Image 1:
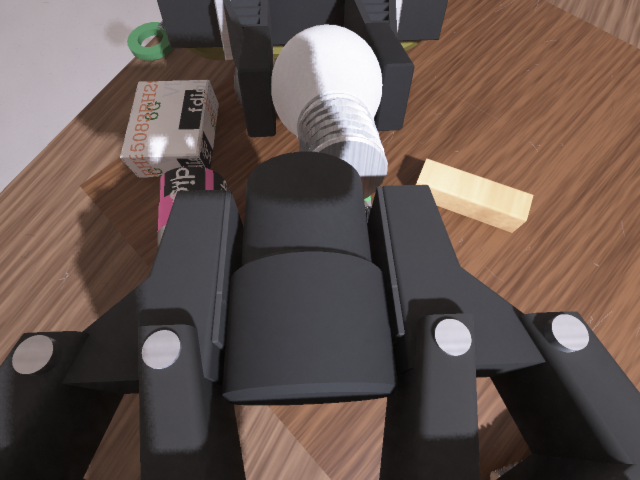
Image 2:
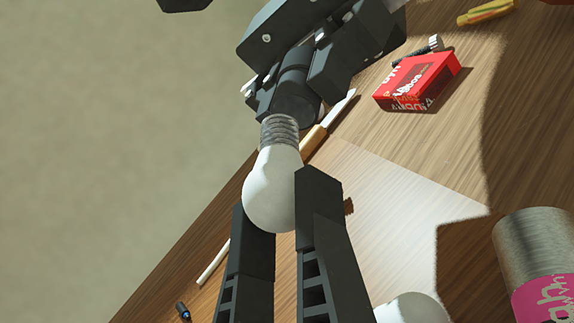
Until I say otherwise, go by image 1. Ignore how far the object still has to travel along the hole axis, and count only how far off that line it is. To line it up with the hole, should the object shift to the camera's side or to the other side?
the camera's side
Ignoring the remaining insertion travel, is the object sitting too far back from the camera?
Yes.
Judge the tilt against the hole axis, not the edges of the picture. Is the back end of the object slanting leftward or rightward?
It slants leftward.
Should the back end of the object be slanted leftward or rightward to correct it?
It should be slanted rightward.
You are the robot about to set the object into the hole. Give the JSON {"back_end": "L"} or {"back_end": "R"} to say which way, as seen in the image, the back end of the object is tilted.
{"back_end": "L"}
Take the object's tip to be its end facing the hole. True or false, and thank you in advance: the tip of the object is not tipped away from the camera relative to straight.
True
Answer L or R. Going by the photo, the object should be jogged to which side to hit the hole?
L
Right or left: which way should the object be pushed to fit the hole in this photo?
It should be pushed to the left.
